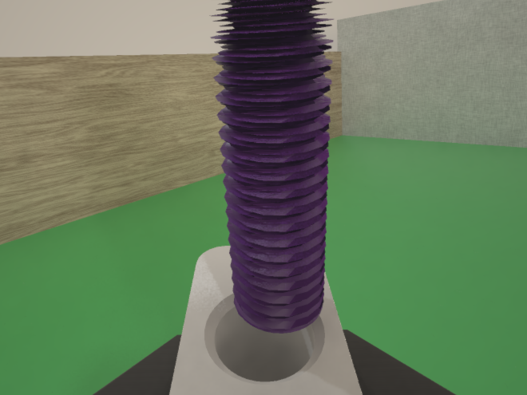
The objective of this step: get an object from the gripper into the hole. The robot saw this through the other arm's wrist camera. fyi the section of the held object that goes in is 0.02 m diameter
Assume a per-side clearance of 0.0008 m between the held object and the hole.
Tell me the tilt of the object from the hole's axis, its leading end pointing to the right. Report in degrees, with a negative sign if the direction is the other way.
0

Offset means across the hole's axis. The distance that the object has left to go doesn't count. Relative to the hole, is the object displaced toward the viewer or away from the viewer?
Away from the viewer

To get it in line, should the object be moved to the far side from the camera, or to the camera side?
To the camera side, 4.3 mm.

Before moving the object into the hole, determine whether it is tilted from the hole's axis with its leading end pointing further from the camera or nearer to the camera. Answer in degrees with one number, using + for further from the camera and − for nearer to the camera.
1

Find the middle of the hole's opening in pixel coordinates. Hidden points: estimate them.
[263, 327]

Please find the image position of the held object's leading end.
[278, 299]

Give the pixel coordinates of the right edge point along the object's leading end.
[320, 298]

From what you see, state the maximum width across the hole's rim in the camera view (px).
101

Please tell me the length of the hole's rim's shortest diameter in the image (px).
82

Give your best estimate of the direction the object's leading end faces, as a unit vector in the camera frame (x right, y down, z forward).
[0.06, 0.92, 0.39]

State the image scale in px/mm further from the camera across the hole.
3.8

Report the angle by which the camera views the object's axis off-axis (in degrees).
46

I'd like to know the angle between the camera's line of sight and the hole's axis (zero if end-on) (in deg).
43

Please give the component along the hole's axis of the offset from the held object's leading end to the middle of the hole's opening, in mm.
3.9

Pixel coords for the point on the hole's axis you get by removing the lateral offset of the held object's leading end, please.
[263, 314]
